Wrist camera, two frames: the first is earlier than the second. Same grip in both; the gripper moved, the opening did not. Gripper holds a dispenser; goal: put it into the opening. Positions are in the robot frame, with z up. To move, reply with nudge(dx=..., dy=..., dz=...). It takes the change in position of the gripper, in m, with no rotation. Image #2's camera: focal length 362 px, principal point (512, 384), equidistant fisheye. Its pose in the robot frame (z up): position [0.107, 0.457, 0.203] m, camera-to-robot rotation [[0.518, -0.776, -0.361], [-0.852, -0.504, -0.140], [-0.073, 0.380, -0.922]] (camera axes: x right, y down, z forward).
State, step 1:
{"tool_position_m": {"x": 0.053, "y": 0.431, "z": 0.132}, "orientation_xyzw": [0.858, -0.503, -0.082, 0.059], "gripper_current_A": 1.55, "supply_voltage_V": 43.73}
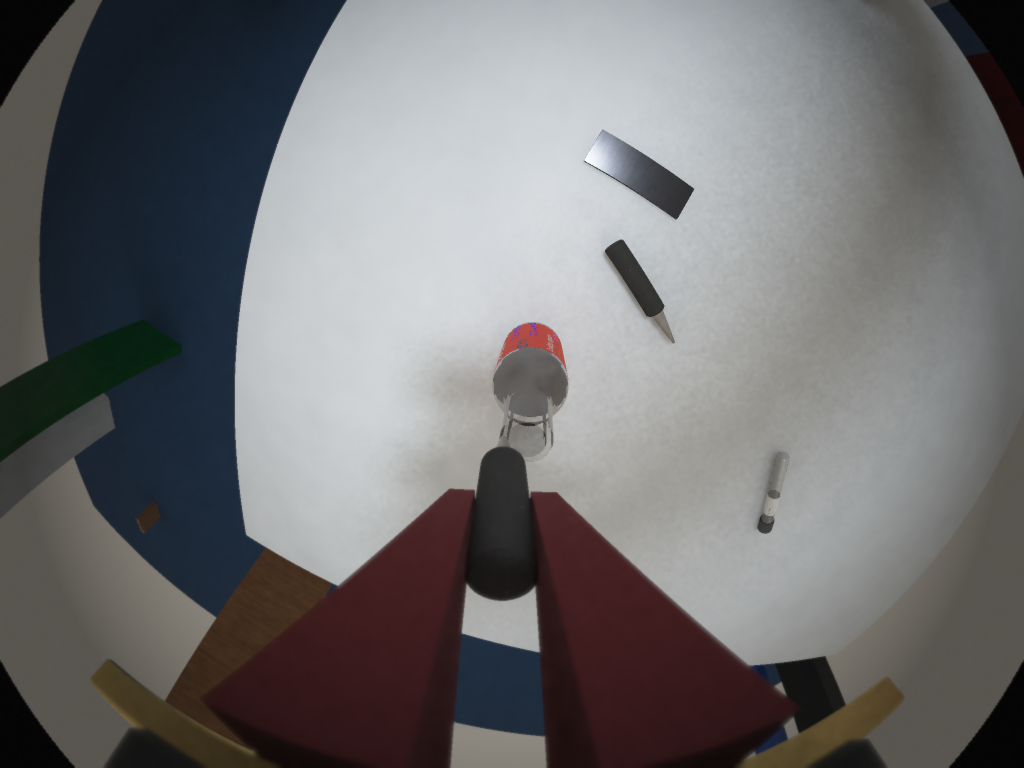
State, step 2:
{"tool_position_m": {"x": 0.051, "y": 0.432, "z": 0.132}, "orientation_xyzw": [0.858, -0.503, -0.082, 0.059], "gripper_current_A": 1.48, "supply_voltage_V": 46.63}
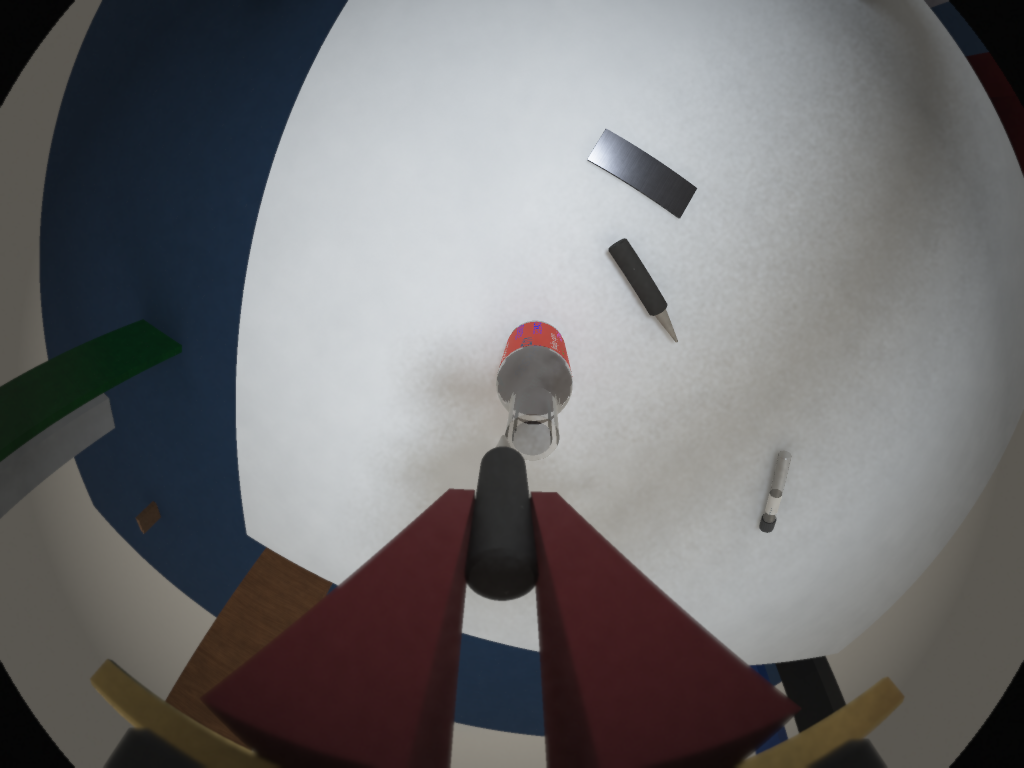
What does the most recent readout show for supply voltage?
46.63 V

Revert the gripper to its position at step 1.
nudge(dx=0.002, dy=-0.001, dz=0.000)

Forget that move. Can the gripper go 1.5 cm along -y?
nudge(dx=0.000, dy=-0.015, dz=0.000)

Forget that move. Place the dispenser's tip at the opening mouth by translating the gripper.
nudge(dx=0.005, dy=-0.009, dz=0.000)
